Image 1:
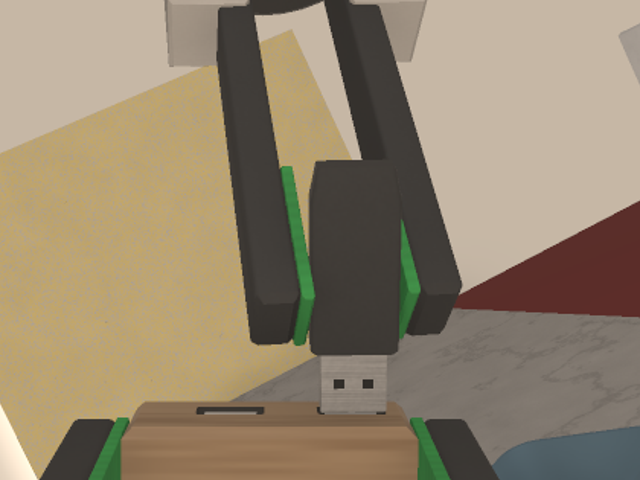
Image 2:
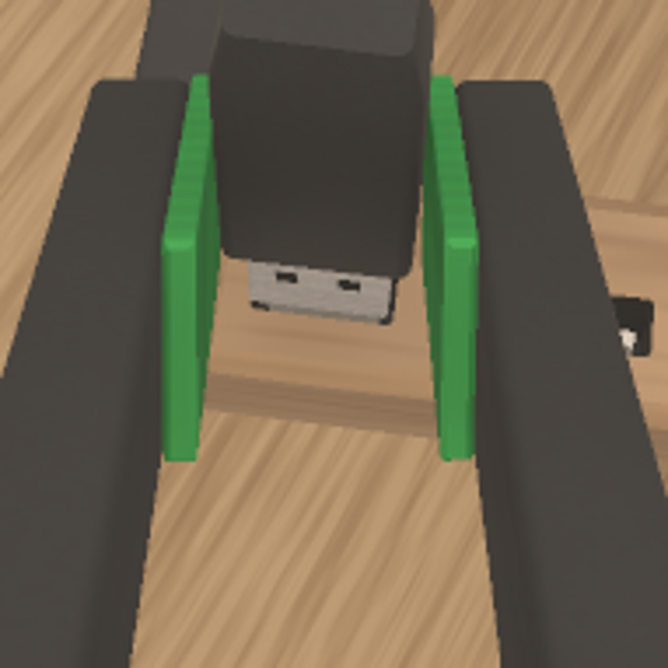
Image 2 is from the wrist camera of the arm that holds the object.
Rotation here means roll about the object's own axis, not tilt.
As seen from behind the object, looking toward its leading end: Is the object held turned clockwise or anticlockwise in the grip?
Clockwise
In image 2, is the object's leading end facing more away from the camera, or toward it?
Away
